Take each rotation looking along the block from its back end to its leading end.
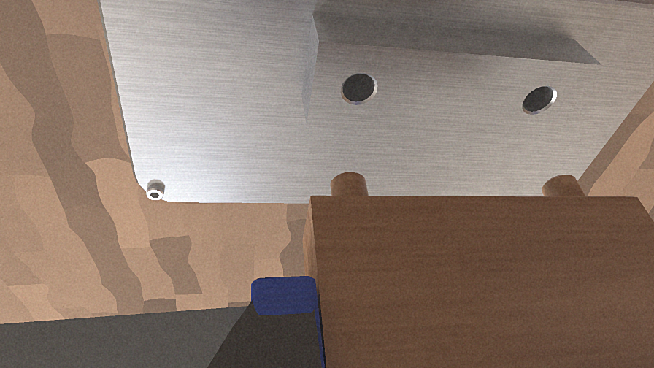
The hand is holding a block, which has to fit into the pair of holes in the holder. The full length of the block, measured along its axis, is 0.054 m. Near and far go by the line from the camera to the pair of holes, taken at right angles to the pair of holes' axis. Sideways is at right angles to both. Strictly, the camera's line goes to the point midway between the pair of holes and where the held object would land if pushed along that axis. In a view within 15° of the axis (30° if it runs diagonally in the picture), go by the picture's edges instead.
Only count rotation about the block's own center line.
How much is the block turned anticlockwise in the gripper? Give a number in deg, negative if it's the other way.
-2
